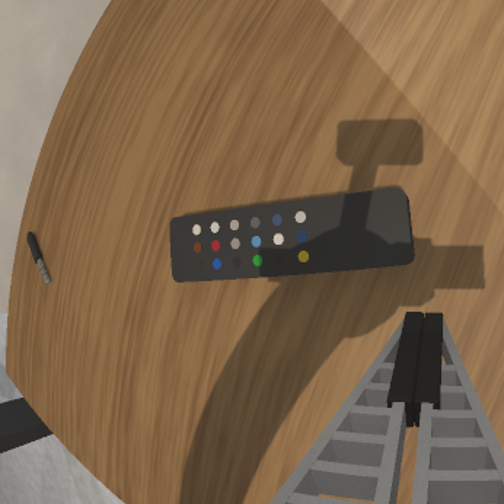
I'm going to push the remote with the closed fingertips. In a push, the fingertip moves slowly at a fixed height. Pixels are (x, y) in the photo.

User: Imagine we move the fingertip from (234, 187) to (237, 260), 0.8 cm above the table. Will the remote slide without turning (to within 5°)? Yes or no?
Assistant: No
